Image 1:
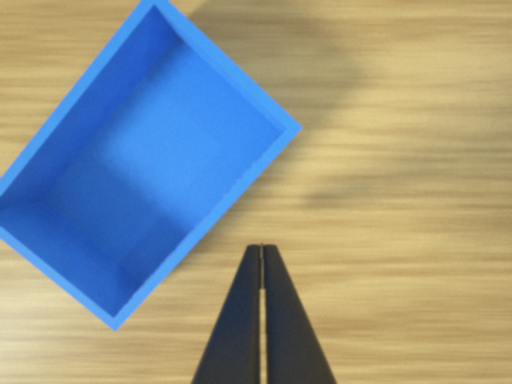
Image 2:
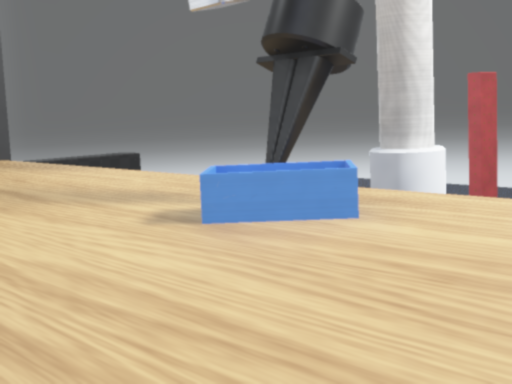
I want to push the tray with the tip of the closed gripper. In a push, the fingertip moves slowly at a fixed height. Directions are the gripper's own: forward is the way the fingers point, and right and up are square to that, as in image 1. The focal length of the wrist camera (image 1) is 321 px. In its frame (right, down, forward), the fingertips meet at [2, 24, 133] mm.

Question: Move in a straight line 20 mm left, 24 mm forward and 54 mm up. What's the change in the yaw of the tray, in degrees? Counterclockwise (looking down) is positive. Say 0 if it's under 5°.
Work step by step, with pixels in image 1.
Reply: The push goes from [261, 248] to [208, 102].
In image 1, it goes mostly up.
The center of mass is at [152, 168]. Projected to the push's height, it's at [143, 170].
The push's line passes right of the center of mass.
Pushing up, right of the center of mass, turns it counterclockwise.
Answer: 32
